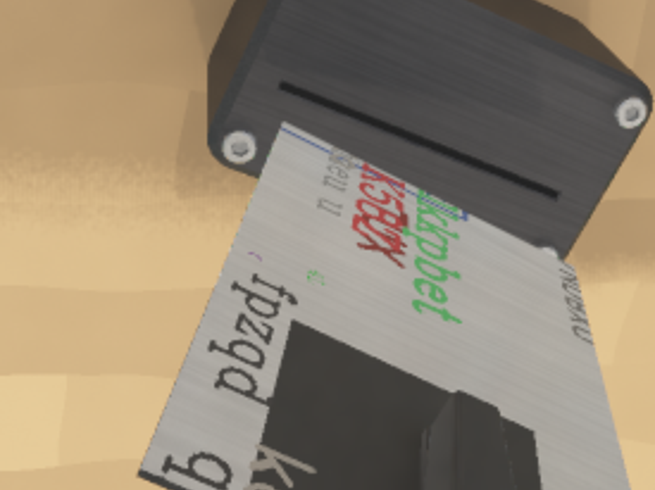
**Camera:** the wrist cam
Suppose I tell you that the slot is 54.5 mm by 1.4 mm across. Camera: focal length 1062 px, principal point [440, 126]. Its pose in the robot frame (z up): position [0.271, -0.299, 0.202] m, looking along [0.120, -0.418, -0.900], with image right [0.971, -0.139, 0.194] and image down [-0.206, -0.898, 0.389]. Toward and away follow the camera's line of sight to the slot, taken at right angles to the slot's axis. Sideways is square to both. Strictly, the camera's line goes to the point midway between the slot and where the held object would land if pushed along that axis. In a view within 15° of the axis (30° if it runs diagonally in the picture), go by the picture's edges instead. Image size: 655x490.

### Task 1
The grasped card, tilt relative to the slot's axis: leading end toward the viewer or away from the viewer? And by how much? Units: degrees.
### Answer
7° away
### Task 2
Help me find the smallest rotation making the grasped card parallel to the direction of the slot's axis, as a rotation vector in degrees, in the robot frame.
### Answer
[5, 11, 0]
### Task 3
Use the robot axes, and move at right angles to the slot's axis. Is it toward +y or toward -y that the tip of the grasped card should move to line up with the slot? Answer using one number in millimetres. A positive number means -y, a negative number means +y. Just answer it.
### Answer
-4.0
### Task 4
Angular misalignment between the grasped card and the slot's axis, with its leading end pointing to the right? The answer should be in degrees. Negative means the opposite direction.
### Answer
9
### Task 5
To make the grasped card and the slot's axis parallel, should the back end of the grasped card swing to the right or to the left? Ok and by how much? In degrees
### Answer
9° right
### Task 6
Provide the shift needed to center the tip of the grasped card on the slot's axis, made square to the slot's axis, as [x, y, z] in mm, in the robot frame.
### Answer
[2.0, 4.0, 0.0]
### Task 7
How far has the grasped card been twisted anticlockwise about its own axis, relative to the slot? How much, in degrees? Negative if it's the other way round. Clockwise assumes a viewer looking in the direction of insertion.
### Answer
-1
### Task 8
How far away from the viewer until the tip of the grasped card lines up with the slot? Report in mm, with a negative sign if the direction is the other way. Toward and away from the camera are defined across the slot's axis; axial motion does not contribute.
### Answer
-3.5
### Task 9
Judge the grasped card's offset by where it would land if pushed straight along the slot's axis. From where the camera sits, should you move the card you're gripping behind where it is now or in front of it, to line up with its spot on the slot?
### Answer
In front
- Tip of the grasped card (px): [431, 197]
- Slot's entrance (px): [426, 144]
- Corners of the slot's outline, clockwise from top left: [287, 84], [555, 191], [551, 198], [284, 91]
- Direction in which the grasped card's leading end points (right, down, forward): [0.00, -0.34, 0.94]
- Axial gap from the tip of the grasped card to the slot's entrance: 11.7 mm
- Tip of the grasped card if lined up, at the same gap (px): [439, 173]
